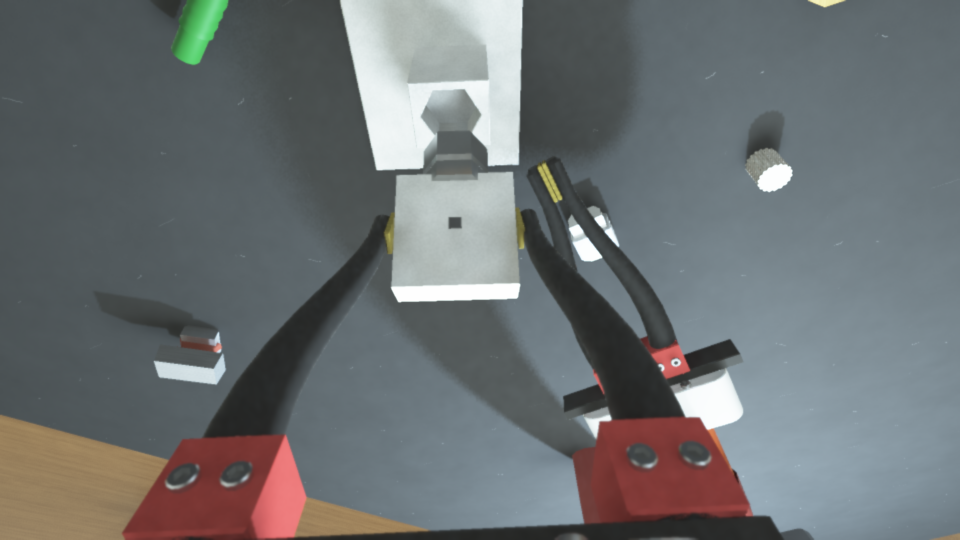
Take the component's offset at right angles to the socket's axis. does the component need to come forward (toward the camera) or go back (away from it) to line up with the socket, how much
back, 3 mm
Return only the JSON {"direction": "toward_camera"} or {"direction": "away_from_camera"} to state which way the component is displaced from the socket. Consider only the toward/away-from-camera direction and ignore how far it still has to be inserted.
{"direction": "toward_camera"}
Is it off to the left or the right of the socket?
right
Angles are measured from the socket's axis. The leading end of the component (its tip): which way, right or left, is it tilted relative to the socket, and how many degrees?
Left, 2.5°
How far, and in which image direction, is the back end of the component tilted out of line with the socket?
2.5° to the right
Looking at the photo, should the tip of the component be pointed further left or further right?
It should be pointed further right.
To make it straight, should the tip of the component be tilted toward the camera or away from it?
The tip should be tilted 23.4° away from the camera.
